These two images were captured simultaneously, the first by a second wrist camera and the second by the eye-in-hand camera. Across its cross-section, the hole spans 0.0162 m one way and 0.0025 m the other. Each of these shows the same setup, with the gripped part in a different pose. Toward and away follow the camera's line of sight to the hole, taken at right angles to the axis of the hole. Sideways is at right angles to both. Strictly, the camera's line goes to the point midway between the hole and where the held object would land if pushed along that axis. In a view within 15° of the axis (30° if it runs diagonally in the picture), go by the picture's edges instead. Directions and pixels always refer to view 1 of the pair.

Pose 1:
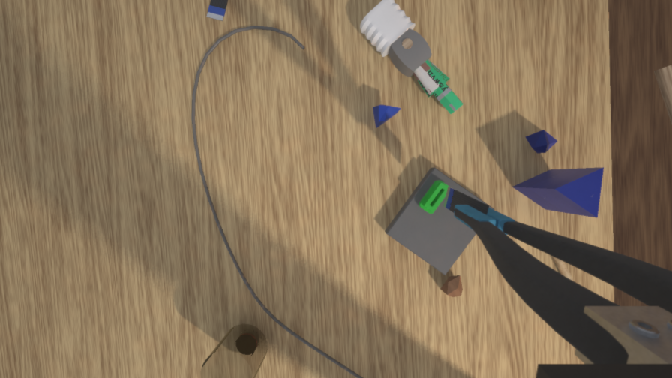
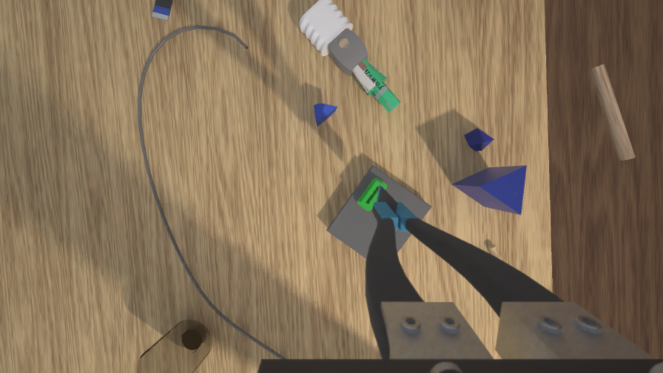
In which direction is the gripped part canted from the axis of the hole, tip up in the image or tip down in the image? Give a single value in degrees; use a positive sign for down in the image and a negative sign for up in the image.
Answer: -8.6

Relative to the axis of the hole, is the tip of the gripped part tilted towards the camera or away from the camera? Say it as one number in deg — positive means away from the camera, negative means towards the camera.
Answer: -5.0

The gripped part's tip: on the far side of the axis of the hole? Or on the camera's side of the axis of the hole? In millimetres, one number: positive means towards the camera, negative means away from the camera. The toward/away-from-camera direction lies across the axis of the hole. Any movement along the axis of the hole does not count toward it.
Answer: -2.1

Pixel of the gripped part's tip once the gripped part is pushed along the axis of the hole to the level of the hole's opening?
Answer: x=440, y=195

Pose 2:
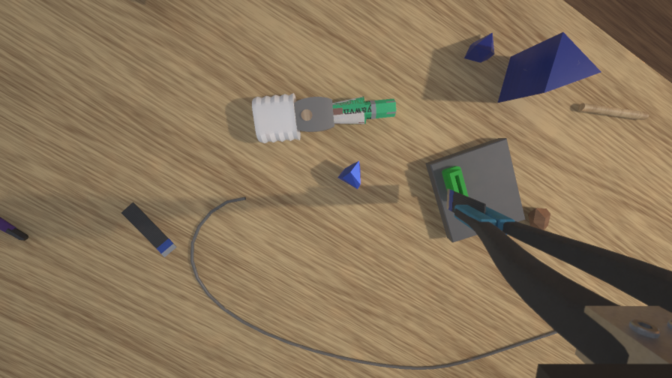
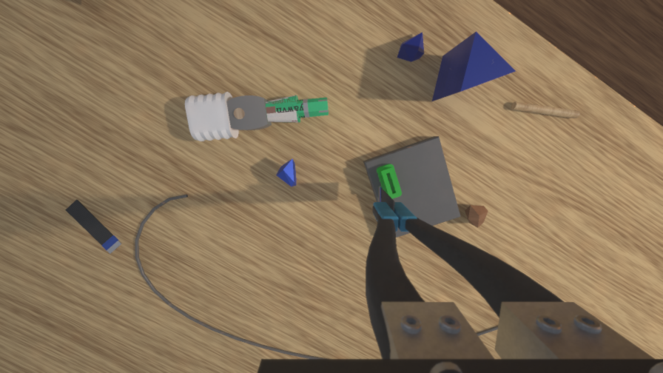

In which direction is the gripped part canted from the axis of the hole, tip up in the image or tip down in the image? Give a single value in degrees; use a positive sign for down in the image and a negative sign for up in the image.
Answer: +1.1

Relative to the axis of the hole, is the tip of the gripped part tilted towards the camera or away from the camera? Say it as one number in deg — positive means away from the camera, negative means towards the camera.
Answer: +1.9

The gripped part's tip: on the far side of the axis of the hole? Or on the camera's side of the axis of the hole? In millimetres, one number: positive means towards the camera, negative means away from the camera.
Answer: +4.0

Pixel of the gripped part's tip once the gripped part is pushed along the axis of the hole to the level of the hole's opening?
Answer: x=446, y=197

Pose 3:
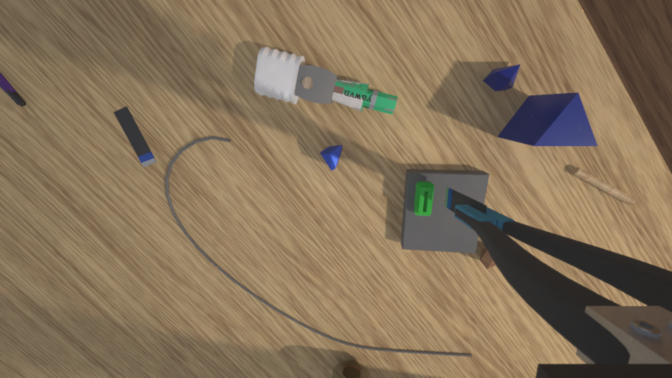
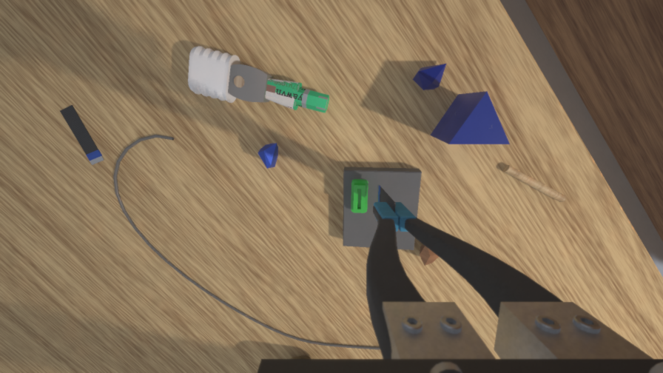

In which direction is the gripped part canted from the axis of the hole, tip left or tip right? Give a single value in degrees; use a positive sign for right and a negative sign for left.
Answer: -6.9

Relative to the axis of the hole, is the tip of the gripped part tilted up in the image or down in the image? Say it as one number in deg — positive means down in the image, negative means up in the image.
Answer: +5.8

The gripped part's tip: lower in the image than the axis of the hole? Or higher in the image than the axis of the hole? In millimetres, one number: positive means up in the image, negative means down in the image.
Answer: +5.5

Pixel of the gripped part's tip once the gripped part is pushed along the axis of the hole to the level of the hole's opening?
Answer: x=445, y=195

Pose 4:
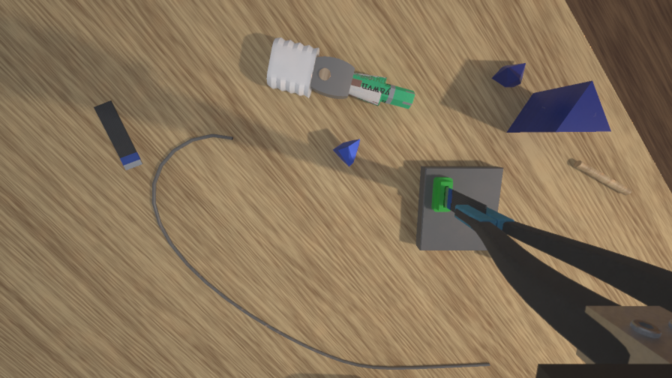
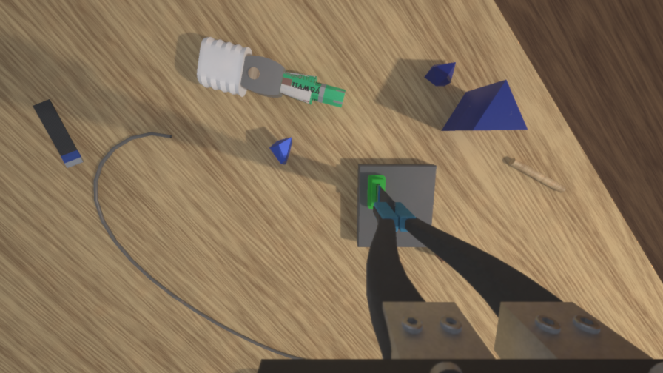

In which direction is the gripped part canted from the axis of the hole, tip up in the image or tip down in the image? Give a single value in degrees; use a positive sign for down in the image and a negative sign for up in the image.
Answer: +0.1

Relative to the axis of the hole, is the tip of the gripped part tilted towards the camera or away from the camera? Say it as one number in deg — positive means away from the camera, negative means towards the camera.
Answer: 0.0

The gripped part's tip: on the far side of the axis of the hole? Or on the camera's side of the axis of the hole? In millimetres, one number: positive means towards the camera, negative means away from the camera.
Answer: 0.0

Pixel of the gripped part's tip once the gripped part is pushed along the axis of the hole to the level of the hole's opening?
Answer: x=445, y=196
